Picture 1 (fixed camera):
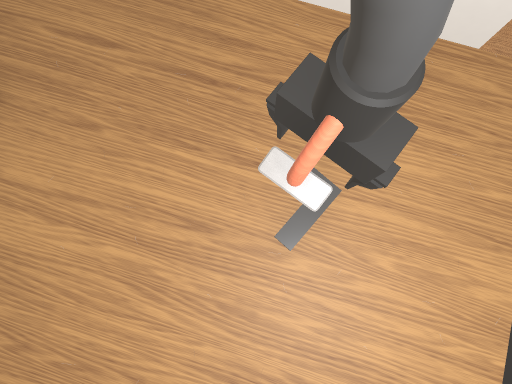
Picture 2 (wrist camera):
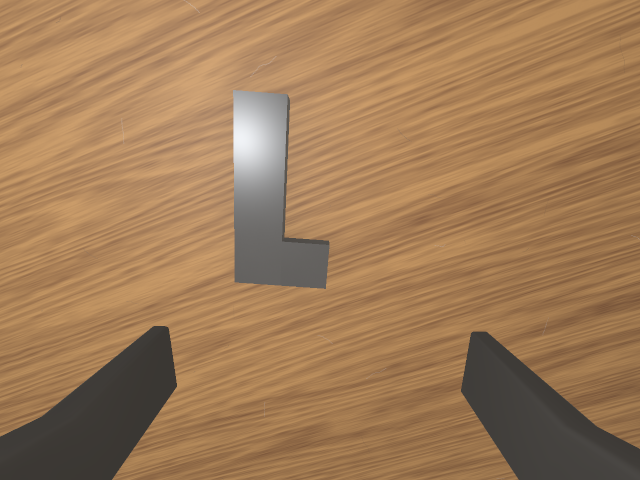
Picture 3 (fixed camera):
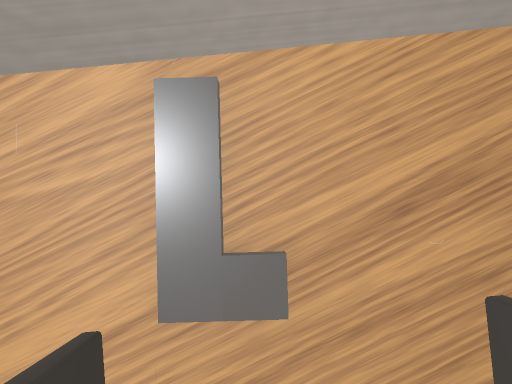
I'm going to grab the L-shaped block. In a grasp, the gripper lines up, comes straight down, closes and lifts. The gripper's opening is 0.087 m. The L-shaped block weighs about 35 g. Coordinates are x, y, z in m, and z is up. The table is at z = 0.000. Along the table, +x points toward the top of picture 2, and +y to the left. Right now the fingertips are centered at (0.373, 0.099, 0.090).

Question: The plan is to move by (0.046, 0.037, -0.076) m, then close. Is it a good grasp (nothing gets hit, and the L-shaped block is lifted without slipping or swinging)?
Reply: No

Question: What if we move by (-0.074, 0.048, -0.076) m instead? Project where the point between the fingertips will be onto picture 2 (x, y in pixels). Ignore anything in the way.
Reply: (247, 377)

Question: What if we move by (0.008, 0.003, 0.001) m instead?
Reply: (309, 339)
